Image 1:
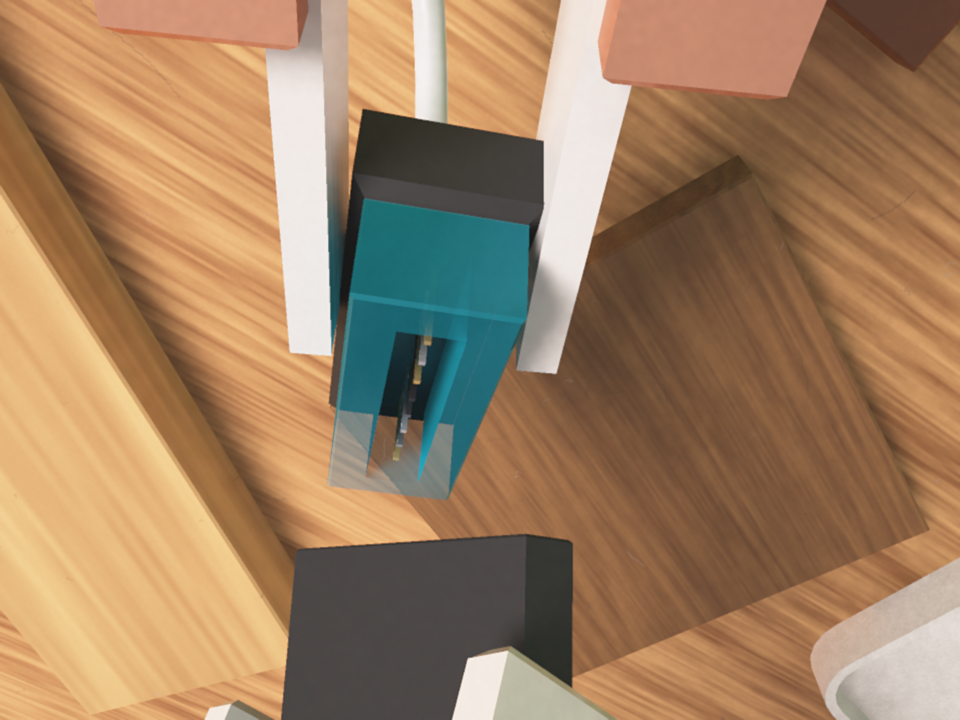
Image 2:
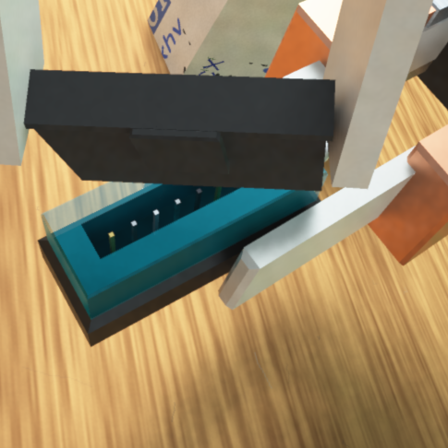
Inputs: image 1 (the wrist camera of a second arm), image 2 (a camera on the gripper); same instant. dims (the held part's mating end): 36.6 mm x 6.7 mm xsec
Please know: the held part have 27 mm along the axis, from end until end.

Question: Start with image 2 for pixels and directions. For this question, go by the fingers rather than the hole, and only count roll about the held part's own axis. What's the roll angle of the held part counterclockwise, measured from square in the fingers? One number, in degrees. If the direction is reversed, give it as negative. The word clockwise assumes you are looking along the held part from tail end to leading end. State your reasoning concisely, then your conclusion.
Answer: Across its leading end, its midline runs from (84, 160) to (322, 170)
Square in the fingers, that would run from (84, 162) to (322, 167)
So it's rolled about 1° clockwise
Answer: -1
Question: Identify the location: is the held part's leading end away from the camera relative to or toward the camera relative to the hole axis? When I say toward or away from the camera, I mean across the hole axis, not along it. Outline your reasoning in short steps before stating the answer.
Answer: Image 2: leading end at (202, 165), hole at (189, 192)
Image 1: leading end at (419, 544), hole at (408, 419)
Let g be the gap along the axis, d the offset away from image 2's camera, and s the offset to the right in image 2
s ≈ 1.6 mm
In image 2 it looks 4.4 mm out along the axis: 0.42 g + 0.91 d - 0.01 s = 4.4
In image 1 it looks 13.2 mm out along the axis: 0.89 g - 0.3 d - 0.34 s = 13.2
Solving: g = 14.8 mm, d = -2.0 mm
Answer: Toward
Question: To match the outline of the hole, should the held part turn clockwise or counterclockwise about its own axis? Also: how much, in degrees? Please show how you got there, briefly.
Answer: Across its leading end, its midline runs from (84, 160) to (322, 170)
Matched to the hole, that would run from (98, 227) to (303, 104)
So it's rolled about 35° clockwise
Answer: Counterclockwise, 35 degrees
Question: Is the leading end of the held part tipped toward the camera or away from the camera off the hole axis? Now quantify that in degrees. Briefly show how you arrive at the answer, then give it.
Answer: Leading end at (202, 165)
20 mm back along its center line: (184, 120)
If it were straight, that would be at (211, 96)
The difference has a component of 25.0 px toward the camera
At about 6.59 px/mm, that's 25.0 / 6.59 = 3.8 mm
Its tail end leans asin(3.8 / 20) = 11° that way, so its leading end points away from the camera
Answer: Away, 11 degrees
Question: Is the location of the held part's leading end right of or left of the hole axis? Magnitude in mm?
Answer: Right, 1.6 mm
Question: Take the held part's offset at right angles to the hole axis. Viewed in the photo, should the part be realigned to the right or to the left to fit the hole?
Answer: Left
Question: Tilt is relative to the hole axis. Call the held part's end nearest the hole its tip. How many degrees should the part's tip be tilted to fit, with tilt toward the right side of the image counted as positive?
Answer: -9°
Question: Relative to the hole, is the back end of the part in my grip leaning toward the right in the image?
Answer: No
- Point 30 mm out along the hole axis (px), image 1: (381, 691)
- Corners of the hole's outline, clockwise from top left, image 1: (396, 331), (466, 341), (417, 484), (365, 477)
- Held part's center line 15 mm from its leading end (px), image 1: (412, 693)
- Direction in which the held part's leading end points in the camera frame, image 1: [0.03, -0.96, 0.29]
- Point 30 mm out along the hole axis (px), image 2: (199, 101)
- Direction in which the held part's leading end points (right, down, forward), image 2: [0.07, 0.27, 0.96]
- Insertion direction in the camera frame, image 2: [-0.11, 0.44, 0.89]
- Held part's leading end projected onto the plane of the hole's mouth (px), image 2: (196, 204)
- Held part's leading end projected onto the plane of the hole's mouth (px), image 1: (430, 422)
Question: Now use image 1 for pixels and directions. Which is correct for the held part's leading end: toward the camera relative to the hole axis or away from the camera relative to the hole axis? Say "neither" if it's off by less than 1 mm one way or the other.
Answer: neither
